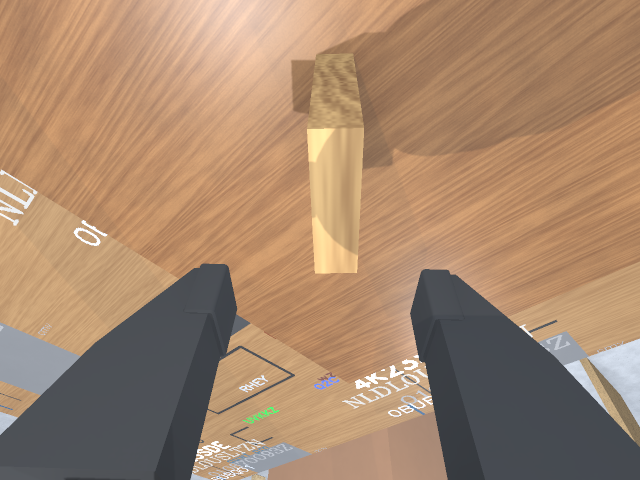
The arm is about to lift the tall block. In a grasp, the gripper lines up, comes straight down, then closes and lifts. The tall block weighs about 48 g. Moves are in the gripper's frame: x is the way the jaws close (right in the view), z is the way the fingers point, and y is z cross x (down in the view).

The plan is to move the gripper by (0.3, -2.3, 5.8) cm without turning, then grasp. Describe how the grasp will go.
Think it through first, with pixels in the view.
Open fingertips: (266, 118) and (407, 121)
Their height above the table: 5.7 cm
Way in: clear.
The fingers overlap it by 2.2 cm from their tips.
Width at the pads: 1.6 cm
Once gripped, the pads press on it head-on.
Weight: about 48 g
Center of mass: (335, 156), 2.5 cm horizontally from the middle of where it's gripped
The pads can hold that.
Answer: It's held firmly, and lifts cleanly.

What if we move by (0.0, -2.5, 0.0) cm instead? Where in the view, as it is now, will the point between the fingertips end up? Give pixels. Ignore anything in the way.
(325, 215)

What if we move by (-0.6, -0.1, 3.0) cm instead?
(305, 219)

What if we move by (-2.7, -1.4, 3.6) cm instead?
(243, 173)

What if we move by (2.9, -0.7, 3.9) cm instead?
(411, 190)

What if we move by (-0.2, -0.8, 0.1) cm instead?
(316, 265)

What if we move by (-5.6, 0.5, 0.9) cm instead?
(137, 273)

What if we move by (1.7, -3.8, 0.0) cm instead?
(408, 165)

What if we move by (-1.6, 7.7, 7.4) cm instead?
(294, 281)
